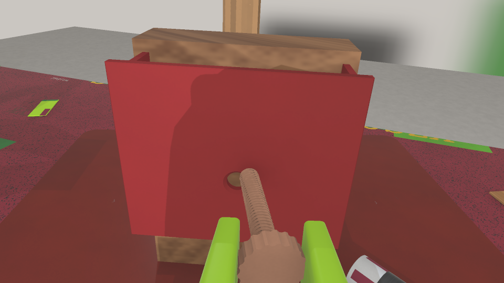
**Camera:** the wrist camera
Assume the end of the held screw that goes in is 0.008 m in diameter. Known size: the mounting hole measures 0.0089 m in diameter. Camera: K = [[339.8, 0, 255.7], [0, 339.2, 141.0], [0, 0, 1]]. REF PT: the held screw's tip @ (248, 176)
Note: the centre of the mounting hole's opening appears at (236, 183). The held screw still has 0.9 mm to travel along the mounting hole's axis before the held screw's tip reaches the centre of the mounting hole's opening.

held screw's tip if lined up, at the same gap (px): (236, 184)
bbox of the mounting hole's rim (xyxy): [226, 174, 247, 191]
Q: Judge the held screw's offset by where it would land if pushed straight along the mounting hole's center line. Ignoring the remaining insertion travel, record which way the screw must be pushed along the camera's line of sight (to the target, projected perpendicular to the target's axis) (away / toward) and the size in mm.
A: Away, 4.9 mm
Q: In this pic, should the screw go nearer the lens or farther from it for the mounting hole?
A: Farther
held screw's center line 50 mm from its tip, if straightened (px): (236, 273)
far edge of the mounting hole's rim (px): (235, 191)
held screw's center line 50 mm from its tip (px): (271, 265)
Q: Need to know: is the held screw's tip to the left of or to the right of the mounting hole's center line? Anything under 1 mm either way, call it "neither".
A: right
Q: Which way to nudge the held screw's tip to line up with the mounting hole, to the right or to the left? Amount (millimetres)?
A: left, 4.5 mm
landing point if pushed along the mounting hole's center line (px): (249, 174)
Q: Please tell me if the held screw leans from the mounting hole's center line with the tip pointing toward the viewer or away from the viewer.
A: away
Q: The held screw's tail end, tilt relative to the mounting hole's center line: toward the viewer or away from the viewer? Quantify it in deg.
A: toward, 5°
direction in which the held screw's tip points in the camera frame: [-0.14, -0.40, 0.90]
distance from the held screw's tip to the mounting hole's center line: 6.7 mm
